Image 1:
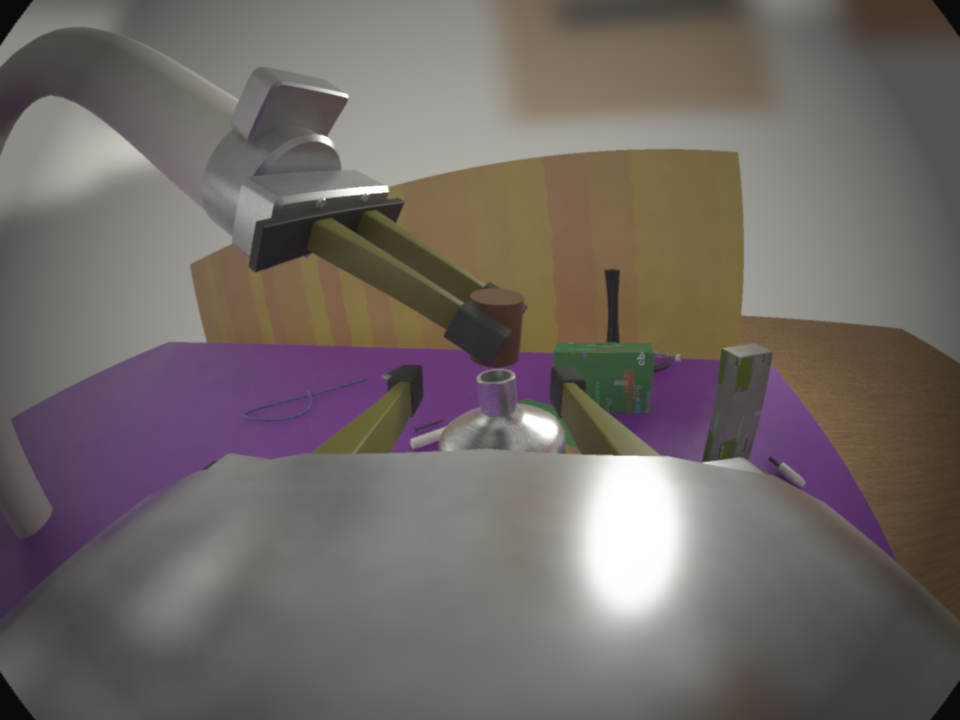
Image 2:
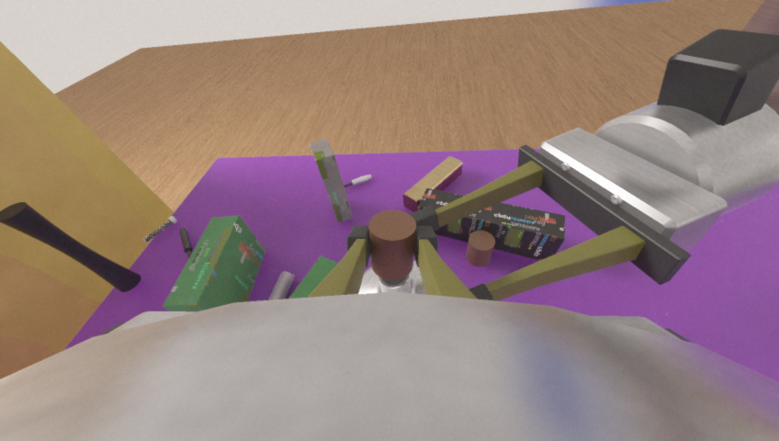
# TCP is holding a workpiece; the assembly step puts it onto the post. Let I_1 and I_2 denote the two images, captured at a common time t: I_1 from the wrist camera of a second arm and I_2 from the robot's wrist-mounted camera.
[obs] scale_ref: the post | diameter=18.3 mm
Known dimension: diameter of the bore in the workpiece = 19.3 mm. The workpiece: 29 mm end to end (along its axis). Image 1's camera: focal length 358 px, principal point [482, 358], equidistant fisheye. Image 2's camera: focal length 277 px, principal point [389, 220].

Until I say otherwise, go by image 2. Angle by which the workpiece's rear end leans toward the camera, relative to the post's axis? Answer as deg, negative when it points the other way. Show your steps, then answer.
Bottom at [392, 263]
20 mm back along its center line: [392, 237]
If it were straight, that would be at [388, 242]
The difference has a component of 5.0 px away from the camera
At about 1.59 px/mm, that's 5.0 / 1.59 = 3.1 mm
Its rear end leans asin(3.1 / 20) = 9° that way, so its bottom points toward the camera
Answer: -9
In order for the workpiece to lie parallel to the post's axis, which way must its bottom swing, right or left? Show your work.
Bottom at [392, 263]
20 mm back along its center line: [392, 237]
If it were straight, that would be at [388, 242]
The difference has a component of 4.7 px right
At about 1.99 px/mm, that's 4.7 / 1.99 = 2.4 mm
Its rear end leans asin(2.4 / 20) = 7° that way, so its bottom points left
Answer: Right
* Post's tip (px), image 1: [495, 376]
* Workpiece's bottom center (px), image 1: [494, 355]
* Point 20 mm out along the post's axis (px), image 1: [491, 335]
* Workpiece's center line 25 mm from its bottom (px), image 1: [496, 304]
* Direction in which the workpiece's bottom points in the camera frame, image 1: [-0.03, 0.88, 0.46]
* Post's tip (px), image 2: [393, 273]
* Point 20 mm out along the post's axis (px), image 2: [390, 254]
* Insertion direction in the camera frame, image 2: [0.10, 0.65, 0.75]
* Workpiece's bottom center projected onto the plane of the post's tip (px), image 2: [393, 273]
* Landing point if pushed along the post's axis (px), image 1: [496, 376]
